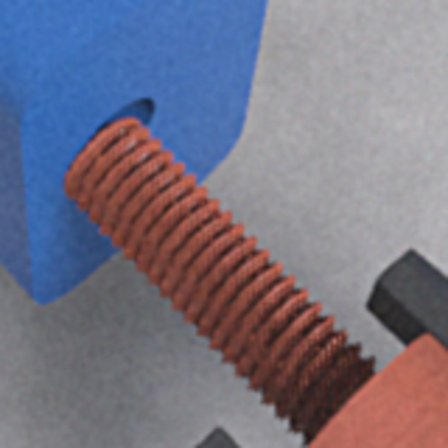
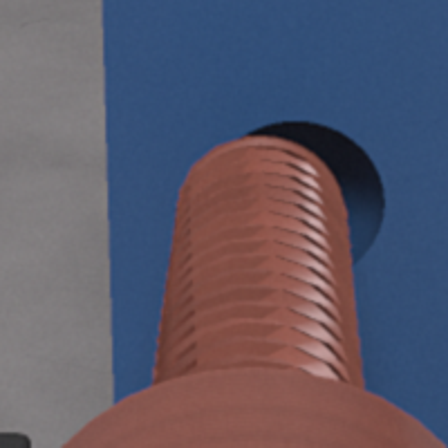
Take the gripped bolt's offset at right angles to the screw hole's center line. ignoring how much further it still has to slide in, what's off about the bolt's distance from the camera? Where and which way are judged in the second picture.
it's too far

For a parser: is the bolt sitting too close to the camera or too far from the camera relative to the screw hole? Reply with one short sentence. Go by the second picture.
It is too far from the camera.

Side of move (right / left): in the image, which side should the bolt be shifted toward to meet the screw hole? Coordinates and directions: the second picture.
Right

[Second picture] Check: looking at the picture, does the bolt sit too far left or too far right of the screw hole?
Too far left

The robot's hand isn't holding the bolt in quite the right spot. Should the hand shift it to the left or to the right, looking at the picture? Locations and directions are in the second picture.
It should shift it to the right.
